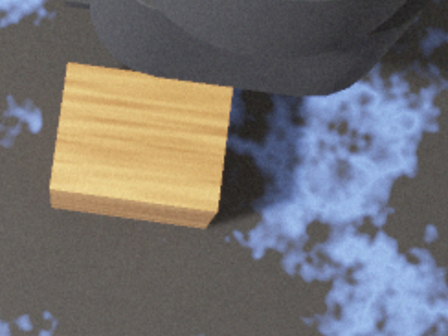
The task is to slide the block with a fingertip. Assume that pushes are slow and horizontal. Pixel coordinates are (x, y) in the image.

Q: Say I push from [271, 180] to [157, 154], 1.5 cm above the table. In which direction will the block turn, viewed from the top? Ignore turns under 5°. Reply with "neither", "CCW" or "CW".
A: neither
